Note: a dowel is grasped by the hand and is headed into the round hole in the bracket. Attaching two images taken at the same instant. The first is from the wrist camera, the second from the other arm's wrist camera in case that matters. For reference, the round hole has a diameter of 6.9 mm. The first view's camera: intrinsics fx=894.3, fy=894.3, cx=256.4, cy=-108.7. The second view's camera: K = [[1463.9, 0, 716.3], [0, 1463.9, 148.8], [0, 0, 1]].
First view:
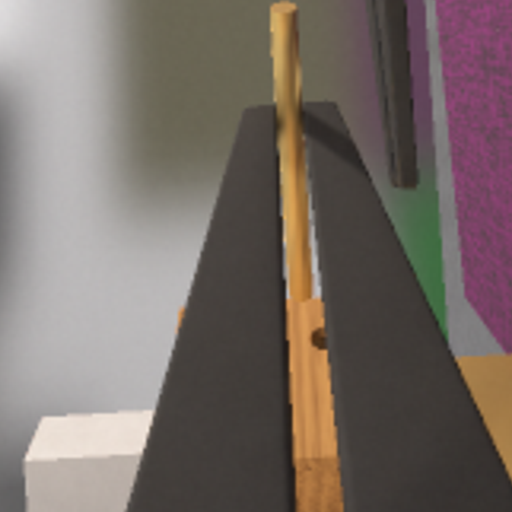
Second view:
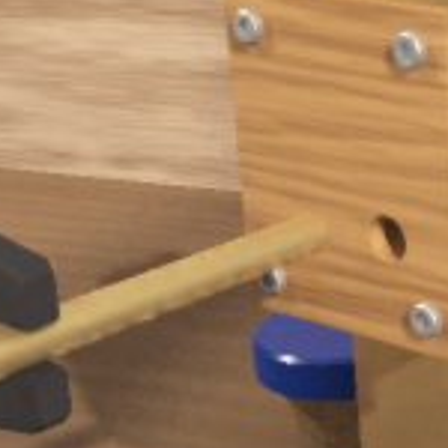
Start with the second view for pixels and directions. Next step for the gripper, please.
Move the dowel 4.4 mm down in the image and 1.7 mm farther from the camera. Then guide it straight in.
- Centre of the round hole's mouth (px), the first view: (326, 338)
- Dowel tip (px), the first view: (301, 292)
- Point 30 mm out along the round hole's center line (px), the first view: (318, 219)
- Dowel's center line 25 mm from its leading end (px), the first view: (294, 190)
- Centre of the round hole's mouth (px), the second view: (387, 239)
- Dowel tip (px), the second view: (315, 232)
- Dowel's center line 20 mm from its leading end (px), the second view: (188, 280)
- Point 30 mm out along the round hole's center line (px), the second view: (210, 310)
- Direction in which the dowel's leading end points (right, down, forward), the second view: [0.53, -0.24, 0.81]
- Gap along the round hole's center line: 12.4 mm
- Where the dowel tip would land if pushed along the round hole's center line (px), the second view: (383, 206)
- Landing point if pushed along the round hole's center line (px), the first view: (304, 340)
